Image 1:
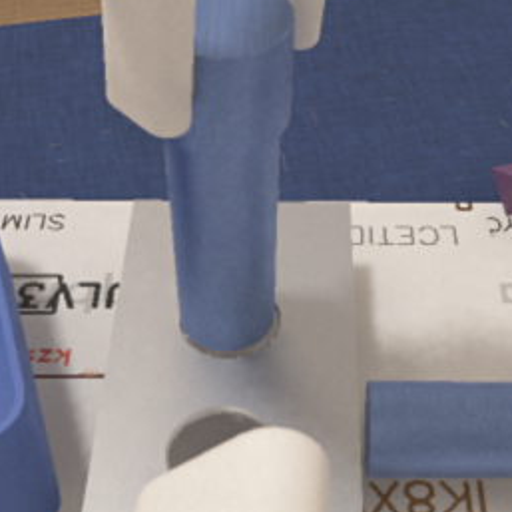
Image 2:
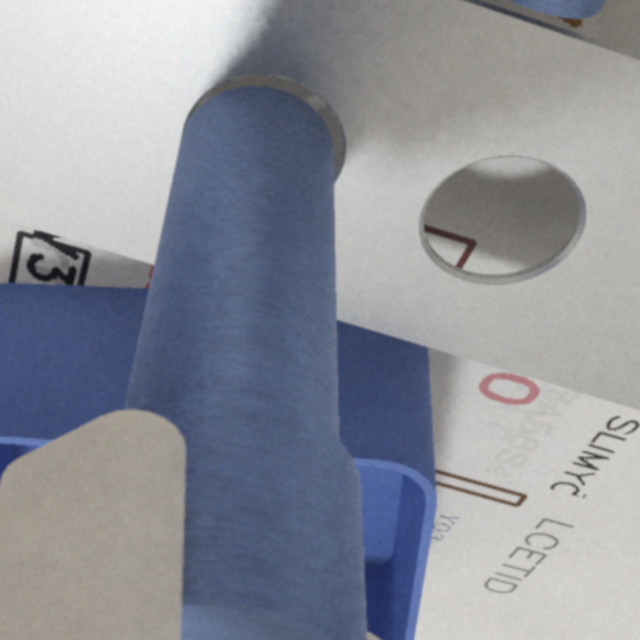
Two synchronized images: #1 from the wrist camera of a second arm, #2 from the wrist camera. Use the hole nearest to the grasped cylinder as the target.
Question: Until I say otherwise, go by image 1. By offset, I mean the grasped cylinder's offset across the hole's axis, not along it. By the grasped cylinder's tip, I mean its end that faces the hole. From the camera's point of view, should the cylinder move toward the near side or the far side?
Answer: Toward the near side.
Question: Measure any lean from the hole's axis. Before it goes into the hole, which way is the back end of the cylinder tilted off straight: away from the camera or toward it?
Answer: The back end is tilted 2° toward the camera.
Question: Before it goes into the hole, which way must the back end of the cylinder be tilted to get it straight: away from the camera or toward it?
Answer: The back end must be tilted 2° away from the camera.
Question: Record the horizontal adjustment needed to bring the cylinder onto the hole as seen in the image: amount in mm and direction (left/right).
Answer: 0.9 mm right
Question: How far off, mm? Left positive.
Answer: 0.9 mm
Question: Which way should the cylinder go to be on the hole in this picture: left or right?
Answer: right
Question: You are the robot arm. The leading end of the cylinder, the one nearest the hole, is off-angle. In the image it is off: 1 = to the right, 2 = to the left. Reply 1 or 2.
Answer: 2
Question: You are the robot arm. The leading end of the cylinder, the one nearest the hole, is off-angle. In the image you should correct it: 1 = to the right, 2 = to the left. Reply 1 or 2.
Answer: 1
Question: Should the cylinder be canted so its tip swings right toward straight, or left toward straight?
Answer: Right
